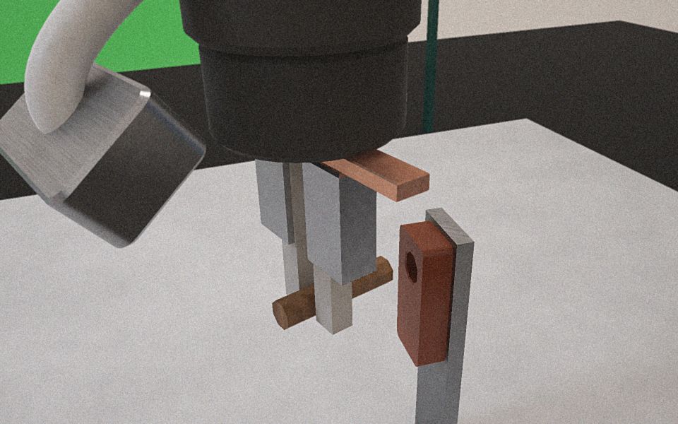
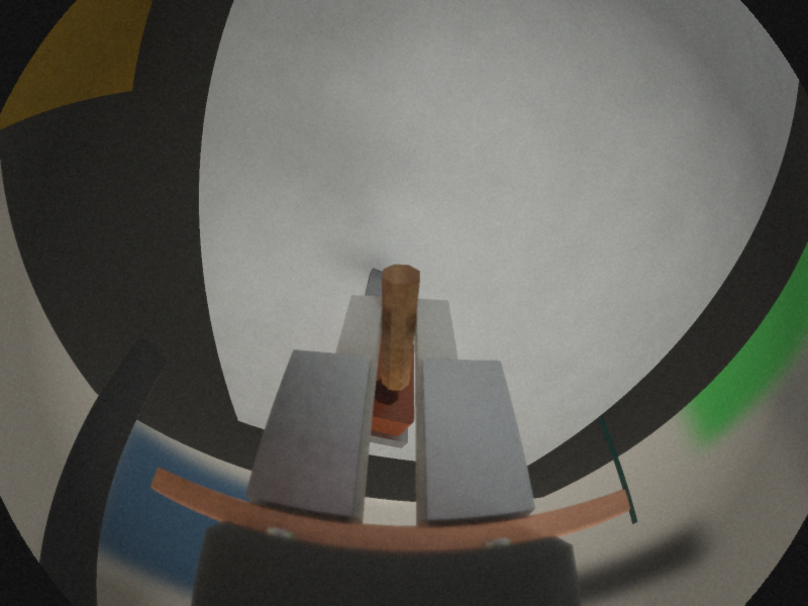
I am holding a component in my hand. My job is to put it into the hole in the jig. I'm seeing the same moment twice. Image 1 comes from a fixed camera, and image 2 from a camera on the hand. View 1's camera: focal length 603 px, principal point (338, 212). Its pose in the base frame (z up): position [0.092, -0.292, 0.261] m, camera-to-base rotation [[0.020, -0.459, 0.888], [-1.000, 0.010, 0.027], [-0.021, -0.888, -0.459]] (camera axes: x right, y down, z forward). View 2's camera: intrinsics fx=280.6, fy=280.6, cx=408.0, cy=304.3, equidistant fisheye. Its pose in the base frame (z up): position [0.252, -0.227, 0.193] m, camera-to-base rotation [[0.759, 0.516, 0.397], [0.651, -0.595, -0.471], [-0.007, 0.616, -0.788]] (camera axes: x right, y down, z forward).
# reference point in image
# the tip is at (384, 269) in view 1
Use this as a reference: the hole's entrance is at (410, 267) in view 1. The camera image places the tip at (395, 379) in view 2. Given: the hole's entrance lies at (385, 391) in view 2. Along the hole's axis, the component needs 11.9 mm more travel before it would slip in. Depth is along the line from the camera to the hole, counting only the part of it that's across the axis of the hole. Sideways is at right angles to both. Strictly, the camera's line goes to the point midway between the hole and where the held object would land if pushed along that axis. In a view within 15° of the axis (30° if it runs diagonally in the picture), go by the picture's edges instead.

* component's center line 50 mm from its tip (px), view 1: (284, 313)
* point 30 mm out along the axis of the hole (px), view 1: (344, 278)
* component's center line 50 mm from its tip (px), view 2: (401, 278)
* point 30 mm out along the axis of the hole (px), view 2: (412, 351)
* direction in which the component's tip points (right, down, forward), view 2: [-0.06, 0.79, 0.61]
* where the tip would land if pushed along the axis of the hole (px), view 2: (385, 393)
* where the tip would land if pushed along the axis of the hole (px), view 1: (410, 264)
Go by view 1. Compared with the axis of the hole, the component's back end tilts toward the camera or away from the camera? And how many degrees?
toward, 17 degrees
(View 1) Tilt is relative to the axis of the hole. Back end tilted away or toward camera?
toward
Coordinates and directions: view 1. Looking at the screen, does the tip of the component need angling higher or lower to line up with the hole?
Lower
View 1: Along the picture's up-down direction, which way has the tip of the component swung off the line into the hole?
Upward
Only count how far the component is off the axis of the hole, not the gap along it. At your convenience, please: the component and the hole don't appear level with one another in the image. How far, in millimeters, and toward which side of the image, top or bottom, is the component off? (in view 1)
Toward the top, 1 mm
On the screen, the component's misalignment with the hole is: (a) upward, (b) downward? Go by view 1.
(a) upward
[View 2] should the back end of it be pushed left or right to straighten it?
right
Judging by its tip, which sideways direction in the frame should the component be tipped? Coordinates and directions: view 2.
Left
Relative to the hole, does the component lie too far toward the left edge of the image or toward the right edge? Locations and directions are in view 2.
It lies too far toward the right edge.
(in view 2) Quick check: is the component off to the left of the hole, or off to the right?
It's off to the right.
